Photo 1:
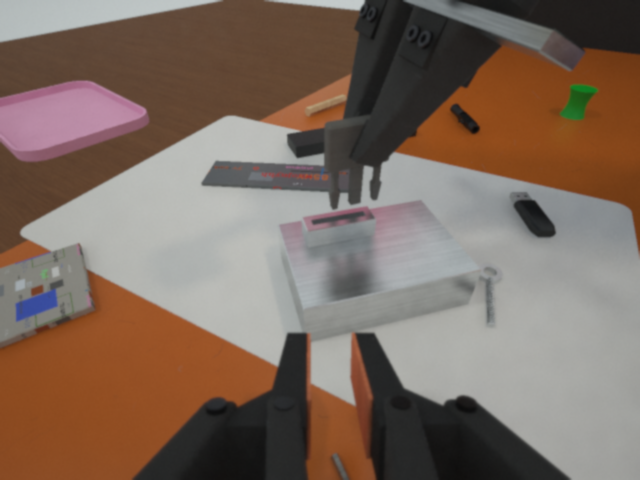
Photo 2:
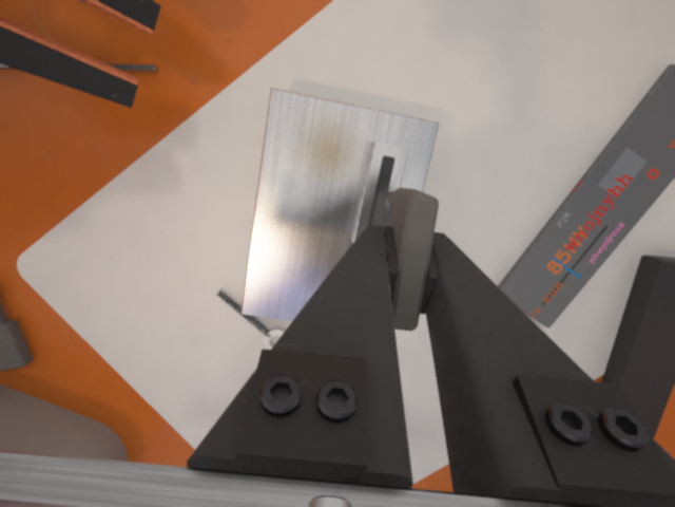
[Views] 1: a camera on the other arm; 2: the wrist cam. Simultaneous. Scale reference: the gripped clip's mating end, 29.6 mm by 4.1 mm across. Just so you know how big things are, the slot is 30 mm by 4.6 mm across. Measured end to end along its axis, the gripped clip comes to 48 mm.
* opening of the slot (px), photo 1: (338, 217)
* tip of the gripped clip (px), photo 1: (354, 202)
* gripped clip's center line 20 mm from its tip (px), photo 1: (356, 171)
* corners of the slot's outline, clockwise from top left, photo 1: (310, 220), (363, 210), (366, 215), (312, 225)
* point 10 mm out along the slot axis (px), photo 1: (339, 202)
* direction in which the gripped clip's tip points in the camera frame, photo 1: [0.00, 0.74, 0.68]
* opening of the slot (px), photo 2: (380, 198)
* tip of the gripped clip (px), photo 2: (388, 229)
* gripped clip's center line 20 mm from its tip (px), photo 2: (396, 241)
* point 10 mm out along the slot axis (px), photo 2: (384, 201)
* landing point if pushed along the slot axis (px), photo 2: (386, 227)
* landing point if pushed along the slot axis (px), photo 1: (353, 209)

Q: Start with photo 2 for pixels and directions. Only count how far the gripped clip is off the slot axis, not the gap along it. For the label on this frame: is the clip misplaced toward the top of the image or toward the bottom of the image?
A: Bottom

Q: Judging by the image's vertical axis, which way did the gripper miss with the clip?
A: Down

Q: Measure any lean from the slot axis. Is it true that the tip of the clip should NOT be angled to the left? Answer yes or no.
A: no

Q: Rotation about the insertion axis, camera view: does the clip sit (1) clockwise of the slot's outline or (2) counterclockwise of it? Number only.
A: 2

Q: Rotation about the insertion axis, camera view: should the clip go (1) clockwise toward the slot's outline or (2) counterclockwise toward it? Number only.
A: 1

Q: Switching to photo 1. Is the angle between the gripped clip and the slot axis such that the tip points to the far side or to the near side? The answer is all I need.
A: far side

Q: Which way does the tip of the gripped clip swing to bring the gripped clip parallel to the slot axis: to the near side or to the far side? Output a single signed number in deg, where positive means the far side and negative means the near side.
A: -2
